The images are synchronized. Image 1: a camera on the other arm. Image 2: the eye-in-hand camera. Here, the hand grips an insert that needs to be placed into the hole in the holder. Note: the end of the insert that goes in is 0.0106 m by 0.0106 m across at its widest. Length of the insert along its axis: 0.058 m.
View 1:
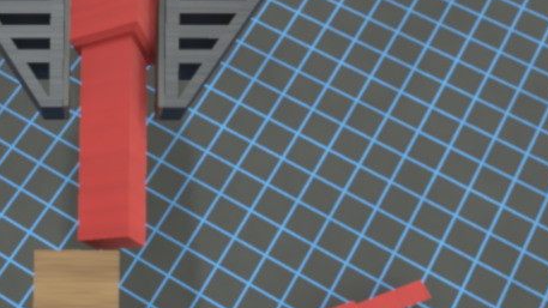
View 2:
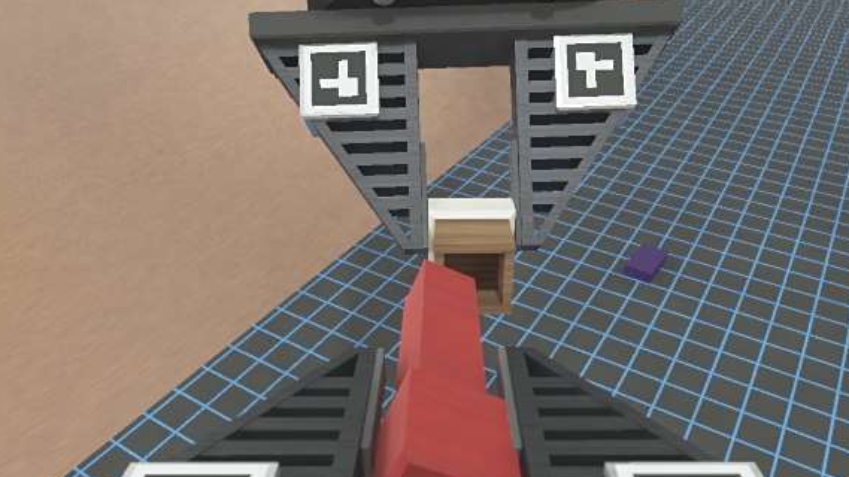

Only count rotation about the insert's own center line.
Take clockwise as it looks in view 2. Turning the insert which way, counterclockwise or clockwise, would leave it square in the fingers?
Counterclockwise
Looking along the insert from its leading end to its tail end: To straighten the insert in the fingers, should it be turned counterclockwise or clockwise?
Clockwise
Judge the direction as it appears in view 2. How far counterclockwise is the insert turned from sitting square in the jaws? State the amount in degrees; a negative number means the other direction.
-24.1
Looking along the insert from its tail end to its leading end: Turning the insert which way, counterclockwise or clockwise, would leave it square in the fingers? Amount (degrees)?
24.1 degrees counterclockwise
